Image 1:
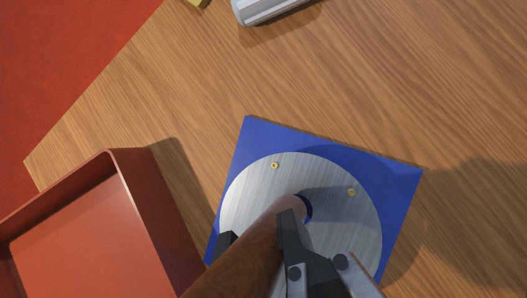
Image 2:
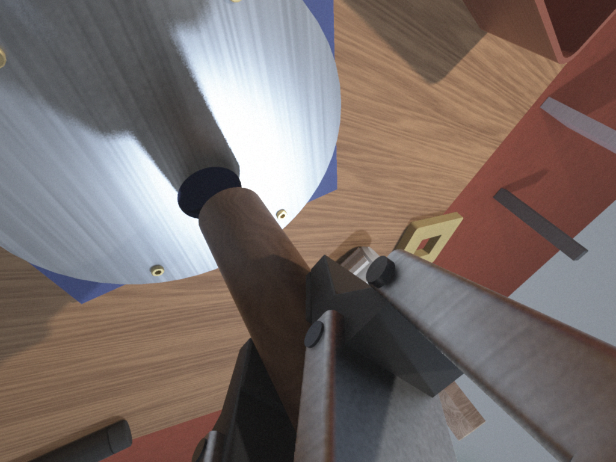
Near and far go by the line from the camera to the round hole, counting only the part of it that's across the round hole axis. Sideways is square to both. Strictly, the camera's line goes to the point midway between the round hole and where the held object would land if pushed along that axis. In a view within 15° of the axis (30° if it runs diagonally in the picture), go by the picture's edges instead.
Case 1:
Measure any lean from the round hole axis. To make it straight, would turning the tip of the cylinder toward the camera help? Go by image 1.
No
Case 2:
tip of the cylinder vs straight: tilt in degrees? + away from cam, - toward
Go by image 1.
-2.9°
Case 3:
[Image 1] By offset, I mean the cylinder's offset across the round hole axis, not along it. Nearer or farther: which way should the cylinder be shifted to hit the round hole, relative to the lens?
Farther
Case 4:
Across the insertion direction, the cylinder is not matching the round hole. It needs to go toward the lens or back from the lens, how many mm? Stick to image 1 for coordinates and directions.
Back from the lens, 1.1 mm.
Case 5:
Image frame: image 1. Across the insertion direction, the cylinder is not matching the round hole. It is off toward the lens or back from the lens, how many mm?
Toward the lens, 1.1 mm.
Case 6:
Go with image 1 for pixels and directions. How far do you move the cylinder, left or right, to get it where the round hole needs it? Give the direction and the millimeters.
3.4 mm right
